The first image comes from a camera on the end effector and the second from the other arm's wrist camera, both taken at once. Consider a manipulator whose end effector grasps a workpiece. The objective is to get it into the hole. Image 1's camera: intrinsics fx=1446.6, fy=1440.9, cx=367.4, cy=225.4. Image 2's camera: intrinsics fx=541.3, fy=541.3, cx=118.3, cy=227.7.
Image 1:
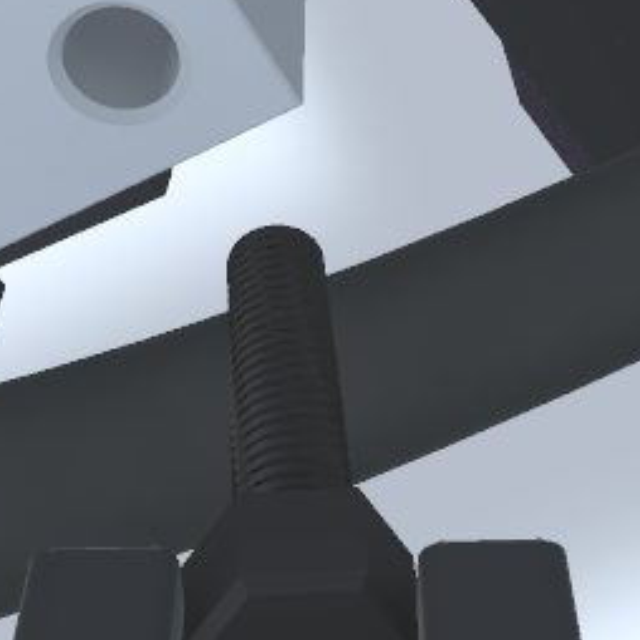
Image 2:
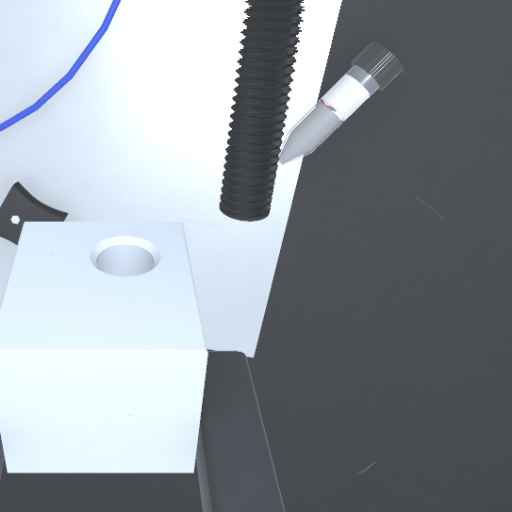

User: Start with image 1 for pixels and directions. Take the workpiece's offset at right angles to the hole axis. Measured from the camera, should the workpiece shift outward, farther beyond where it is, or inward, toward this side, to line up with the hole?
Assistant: Inward

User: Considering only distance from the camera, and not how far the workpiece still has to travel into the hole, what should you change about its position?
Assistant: Move it closer to the camera

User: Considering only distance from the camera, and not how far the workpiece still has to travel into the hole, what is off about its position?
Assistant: It is too far from the camera

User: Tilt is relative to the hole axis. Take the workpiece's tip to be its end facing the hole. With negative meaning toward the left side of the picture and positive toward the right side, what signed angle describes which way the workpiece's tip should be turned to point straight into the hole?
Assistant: +4°

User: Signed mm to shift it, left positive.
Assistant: 17.5 mm

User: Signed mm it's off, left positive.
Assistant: -17.5 mm

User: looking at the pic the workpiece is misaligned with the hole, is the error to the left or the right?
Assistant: to the right
